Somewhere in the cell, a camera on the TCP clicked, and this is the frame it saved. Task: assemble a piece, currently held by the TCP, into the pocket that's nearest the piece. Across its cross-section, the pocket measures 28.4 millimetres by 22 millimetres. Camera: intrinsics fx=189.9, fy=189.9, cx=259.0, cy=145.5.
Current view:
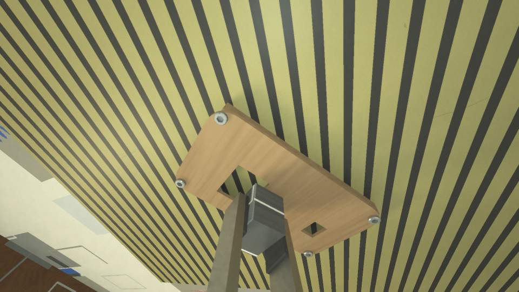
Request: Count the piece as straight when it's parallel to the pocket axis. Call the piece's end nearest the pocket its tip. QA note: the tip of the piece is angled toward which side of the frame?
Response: Left

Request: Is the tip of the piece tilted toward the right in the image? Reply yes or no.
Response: no

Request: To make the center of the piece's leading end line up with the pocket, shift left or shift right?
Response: left

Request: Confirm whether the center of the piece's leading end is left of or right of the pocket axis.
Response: right

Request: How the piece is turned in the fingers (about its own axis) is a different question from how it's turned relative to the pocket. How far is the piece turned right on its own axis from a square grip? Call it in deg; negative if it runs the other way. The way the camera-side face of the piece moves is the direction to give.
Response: -0.1

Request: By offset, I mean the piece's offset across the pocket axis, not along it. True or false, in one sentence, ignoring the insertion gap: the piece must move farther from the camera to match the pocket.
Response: False, it must not move farther from the camera.

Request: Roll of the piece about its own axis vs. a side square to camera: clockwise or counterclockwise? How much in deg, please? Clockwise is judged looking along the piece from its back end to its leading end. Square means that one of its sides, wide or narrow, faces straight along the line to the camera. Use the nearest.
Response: clockwise, 30.7°

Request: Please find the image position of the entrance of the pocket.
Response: (242, 187)

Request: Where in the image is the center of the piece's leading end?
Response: (257, 202)

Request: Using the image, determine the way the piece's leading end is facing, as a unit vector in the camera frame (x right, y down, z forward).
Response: [0.06, -0.53, 0.85]

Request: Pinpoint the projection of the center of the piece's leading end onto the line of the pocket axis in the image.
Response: (240, 191)

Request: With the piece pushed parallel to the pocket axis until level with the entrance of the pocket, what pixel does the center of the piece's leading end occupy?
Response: (258, 199)

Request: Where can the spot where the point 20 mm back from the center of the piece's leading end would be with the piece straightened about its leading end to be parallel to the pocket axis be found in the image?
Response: (251, 232)
